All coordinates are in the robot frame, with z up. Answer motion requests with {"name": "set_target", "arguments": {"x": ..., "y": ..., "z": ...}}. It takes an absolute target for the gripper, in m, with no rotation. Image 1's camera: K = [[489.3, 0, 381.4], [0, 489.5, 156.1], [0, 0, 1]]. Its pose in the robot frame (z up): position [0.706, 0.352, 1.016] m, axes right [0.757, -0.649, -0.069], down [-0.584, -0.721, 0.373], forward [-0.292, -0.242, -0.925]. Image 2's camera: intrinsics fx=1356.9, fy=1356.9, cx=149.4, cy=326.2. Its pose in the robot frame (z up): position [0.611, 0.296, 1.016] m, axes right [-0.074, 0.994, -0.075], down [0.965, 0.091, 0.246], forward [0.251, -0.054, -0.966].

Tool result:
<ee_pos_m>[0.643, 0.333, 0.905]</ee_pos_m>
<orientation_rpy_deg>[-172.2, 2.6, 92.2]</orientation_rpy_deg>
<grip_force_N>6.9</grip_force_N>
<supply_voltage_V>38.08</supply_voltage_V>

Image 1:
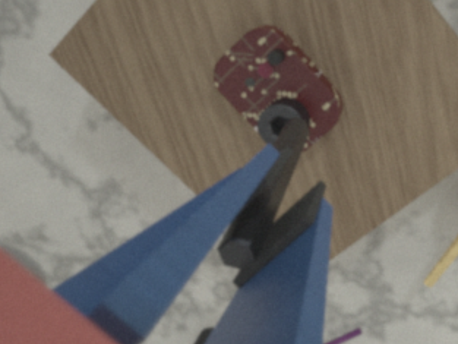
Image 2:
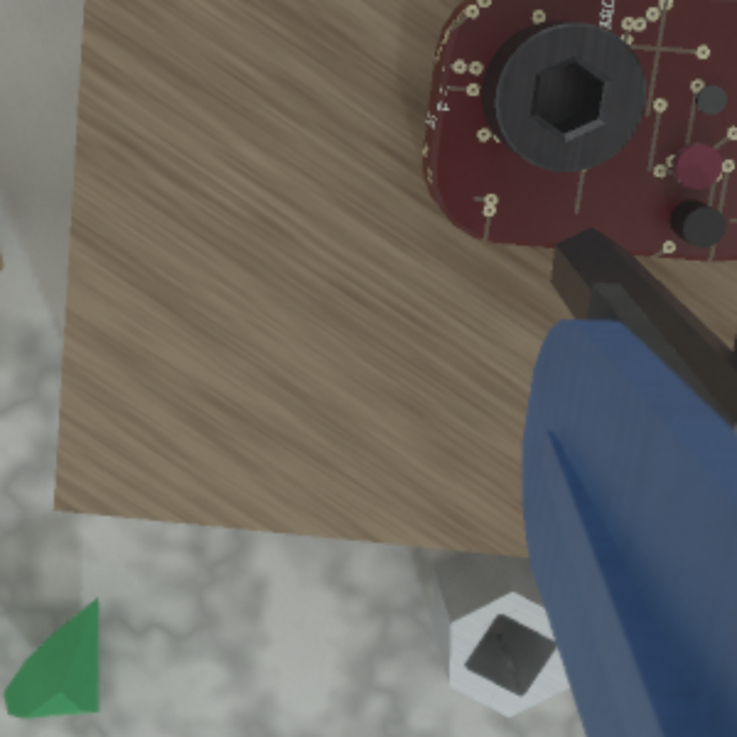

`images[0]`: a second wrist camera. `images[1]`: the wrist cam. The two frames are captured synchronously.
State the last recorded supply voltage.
38.08 V

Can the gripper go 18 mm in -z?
{"name": "set_target", "arguments": {"x": 0.643, "y": 0.333, "z": 0.887}}
